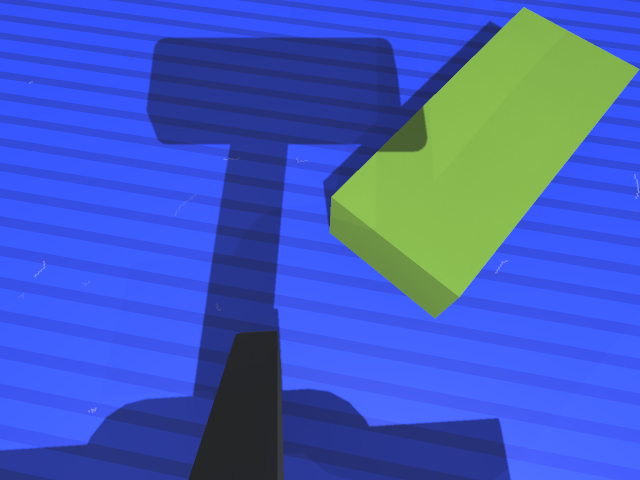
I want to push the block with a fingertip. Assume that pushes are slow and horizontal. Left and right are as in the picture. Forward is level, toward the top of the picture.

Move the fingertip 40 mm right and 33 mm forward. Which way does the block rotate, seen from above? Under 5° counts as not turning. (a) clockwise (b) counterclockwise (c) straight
c

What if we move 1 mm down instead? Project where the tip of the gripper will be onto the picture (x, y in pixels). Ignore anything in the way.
[259, 344]
